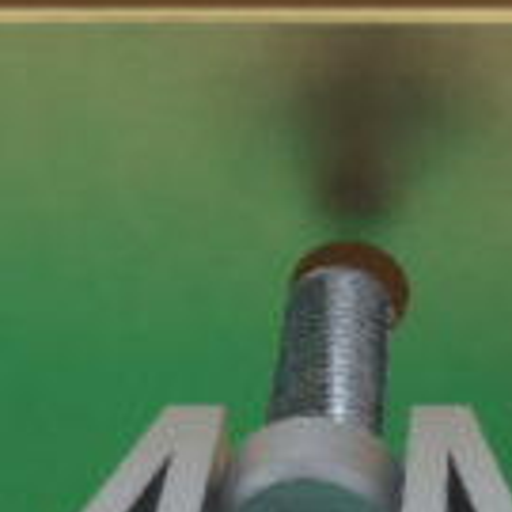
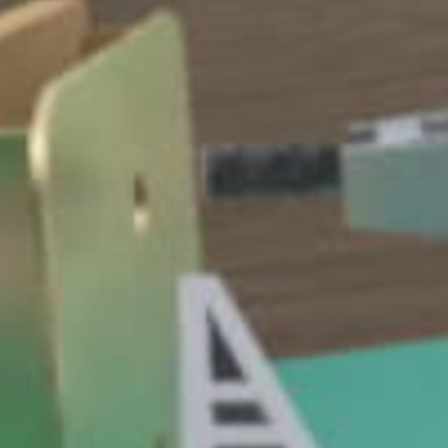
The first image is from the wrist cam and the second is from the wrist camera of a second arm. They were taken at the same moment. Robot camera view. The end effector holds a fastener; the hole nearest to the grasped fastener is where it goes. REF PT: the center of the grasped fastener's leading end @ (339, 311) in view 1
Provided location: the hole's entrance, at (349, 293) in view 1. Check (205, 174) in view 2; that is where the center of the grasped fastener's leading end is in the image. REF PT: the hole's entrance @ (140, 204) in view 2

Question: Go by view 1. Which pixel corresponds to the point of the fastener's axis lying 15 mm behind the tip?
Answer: (324, 422)
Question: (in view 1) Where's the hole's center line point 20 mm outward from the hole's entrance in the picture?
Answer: (331, 434)
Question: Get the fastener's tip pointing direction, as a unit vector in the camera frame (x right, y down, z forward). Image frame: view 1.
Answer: [0.00, -0.46, 0.89]
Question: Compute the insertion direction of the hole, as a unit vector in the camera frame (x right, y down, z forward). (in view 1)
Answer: [0.00, -0.46, 0.89]
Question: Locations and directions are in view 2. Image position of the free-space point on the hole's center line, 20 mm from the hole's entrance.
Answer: (282, 198)
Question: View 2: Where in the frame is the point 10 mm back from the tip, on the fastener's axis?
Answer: (277, 170)
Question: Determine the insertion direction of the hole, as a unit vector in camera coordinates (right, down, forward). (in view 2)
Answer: [-0.99, 0.05, 0.16]
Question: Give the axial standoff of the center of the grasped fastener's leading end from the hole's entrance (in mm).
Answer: 9.5
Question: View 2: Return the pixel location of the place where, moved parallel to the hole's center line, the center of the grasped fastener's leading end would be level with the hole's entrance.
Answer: (137, 177)
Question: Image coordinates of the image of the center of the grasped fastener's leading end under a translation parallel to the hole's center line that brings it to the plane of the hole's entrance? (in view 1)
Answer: (347, 249)
